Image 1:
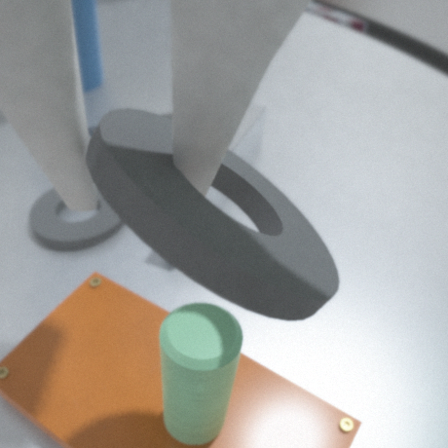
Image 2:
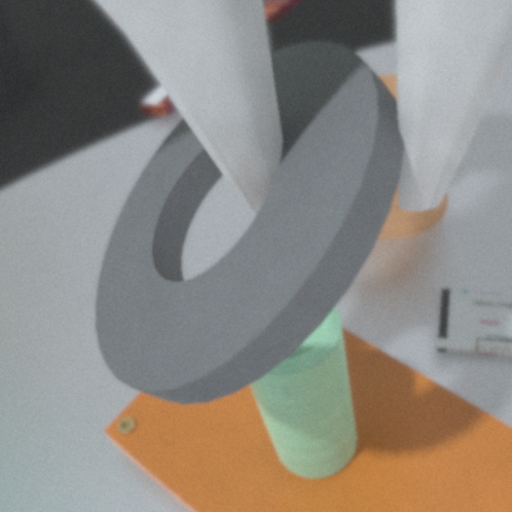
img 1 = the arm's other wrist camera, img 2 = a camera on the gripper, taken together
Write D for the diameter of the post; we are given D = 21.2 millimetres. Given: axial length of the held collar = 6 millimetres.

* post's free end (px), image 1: (201, 329)
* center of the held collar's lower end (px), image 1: (214, 212)
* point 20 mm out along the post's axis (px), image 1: (206, 273)
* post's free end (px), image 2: (285, 321)
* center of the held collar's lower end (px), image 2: (239, 218)
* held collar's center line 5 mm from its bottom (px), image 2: (214, 201)
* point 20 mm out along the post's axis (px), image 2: (267, 248)
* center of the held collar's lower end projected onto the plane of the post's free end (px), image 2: (275, 345)
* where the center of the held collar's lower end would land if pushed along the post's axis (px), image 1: (206, 312)
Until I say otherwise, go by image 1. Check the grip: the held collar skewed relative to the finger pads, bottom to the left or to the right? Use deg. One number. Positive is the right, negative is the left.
-33
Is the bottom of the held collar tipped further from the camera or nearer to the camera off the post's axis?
nearer
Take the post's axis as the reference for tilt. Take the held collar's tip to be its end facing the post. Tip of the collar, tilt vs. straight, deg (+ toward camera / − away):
14°
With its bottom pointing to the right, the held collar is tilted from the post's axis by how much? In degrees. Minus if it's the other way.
-31
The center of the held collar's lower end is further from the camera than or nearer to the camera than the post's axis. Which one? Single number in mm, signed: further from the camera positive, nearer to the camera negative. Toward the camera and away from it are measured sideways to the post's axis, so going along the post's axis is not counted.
5.6
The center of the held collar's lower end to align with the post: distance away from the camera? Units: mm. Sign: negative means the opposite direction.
-5.6
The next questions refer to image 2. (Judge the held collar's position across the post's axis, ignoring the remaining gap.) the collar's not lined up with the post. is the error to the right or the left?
to the left
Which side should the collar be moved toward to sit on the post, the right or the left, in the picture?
right
